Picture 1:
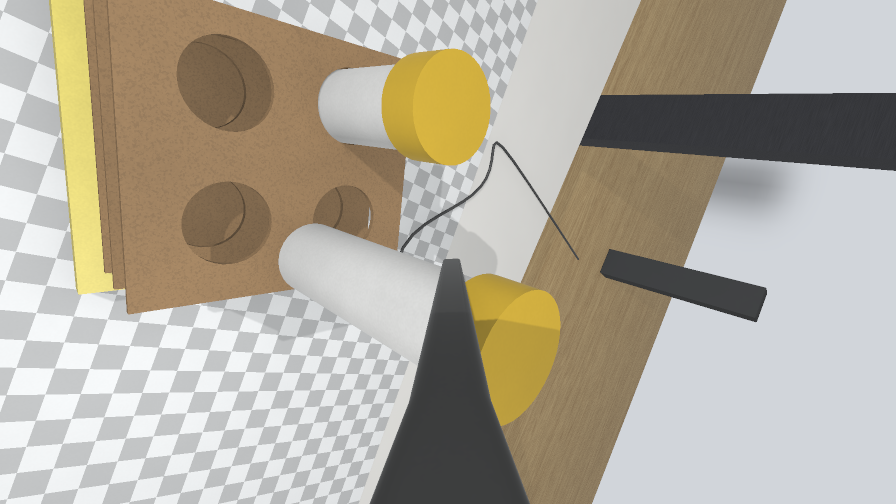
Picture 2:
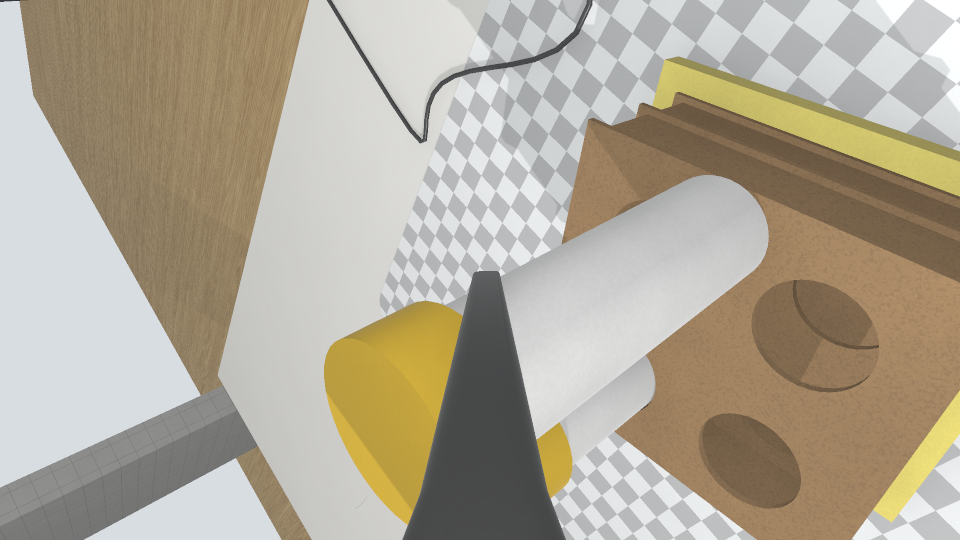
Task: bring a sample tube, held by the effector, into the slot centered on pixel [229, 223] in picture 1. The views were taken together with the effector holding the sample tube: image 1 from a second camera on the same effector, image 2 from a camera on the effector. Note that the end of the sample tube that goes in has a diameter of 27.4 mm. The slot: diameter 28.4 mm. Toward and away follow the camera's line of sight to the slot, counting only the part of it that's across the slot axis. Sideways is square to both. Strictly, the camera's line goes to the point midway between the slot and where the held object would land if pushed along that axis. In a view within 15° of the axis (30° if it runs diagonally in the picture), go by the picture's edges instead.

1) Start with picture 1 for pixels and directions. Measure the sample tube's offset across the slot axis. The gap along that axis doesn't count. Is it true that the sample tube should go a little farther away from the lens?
No
